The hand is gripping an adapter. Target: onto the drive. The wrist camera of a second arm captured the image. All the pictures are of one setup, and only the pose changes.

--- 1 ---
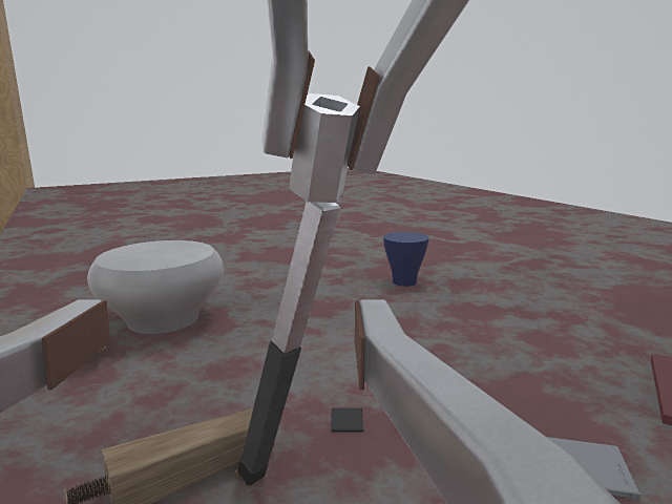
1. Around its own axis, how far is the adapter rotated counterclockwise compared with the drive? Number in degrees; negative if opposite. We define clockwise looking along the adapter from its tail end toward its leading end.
30
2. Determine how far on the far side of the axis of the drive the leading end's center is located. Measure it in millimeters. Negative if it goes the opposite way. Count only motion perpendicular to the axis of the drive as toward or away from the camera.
-1.6
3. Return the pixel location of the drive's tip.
(324, 201)

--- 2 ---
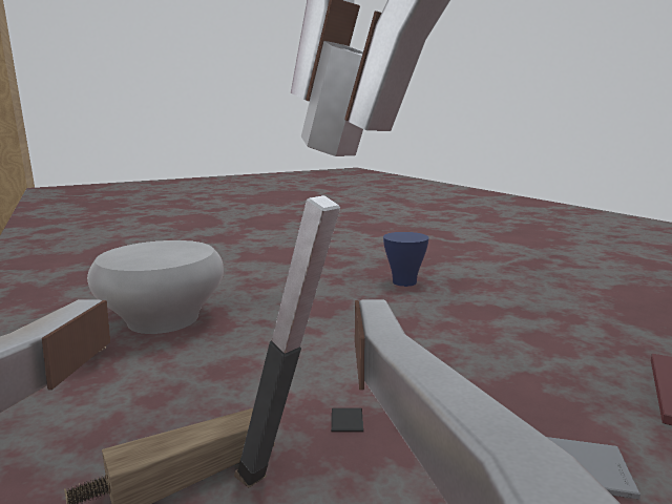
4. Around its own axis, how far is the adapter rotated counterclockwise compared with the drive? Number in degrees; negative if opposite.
0
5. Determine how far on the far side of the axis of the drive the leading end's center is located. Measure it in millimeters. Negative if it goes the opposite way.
-1.9
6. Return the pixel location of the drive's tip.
(324, 201)

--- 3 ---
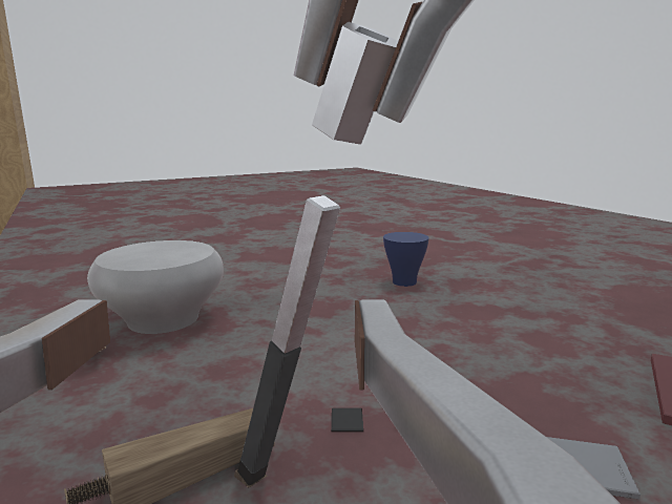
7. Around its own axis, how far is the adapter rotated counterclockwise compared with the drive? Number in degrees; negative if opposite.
35
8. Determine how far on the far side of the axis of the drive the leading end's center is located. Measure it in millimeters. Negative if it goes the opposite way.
-1.8
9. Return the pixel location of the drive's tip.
(324, 201)
